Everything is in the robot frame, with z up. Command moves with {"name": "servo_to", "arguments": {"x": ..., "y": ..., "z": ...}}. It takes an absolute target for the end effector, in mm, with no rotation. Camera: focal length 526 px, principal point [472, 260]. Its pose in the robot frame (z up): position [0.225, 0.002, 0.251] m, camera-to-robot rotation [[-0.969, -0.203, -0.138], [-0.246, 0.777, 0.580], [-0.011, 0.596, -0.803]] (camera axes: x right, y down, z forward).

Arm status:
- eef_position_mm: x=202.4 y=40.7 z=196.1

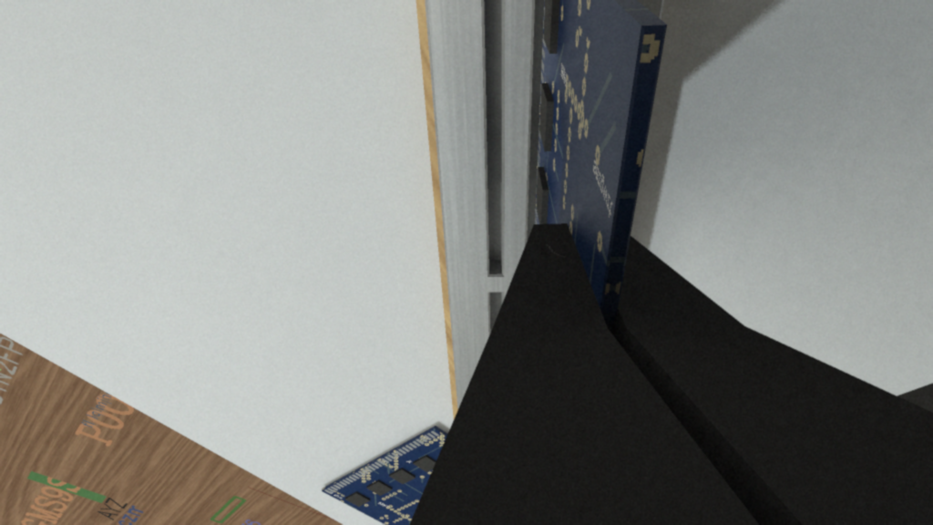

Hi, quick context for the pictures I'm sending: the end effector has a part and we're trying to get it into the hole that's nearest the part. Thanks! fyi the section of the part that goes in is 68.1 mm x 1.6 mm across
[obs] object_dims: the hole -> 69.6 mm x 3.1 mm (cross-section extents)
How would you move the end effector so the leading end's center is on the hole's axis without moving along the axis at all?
{"name": "servo_to", "arguments": {"x": 202.2, "y": 41.2, "z": 196.1}}
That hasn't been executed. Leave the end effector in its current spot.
{"name": "servo_to", "arguments": {"x": 202.4, "y": 40.7, "z": 196.1}}
